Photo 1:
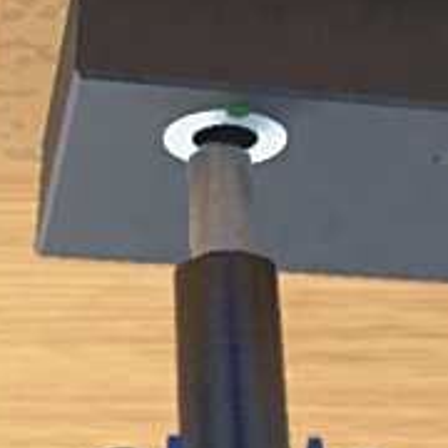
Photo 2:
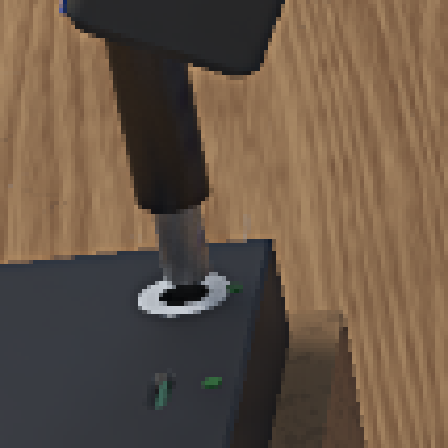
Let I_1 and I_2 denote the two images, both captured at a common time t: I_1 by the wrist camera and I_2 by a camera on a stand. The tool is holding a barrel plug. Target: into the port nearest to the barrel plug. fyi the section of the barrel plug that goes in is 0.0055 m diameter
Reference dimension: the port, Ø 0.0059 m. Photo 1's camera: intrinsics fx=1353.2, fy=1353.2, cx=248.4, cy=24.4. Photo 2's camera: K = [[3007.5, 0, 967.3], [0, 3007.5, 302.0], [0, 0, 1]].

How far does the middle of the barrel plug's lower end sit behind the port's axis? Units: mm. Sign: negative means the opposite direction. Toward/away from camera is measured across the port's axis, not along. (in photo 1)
-0.8
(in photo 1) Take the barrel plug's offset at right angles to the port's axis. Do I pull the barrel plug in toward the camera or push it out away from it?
Push it out away from the camera, 0.8 mm.
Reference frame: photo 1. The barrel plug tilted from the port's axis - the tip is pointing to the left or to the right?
left
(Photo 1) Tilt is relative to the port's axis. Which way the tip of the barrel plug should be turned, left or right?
It should be turned to the right.
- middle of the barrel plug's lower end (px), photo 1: (219, 151)
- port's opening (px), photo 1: (225, 138)
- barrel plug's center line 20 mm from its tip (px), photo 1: (231, 380)
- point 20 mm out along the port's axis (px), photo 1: (226, 364)
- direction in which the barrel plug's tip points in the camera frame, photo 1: [-0.06, -0.85, 0.52]
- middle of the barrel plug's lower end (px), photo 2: (189, 279)
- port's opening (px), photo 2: (184, 294)
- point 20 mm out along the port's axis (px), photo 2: (154, 138)
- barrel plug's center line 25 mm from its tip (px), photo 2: (152, 86)
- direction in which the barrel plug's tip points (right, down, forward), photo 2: [0.04, 0.87, 0.49]
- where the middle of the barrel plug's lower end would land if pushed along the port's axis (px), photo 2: (191, 291)
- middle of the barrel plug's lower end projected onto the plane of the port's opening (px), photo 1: (219, 134)
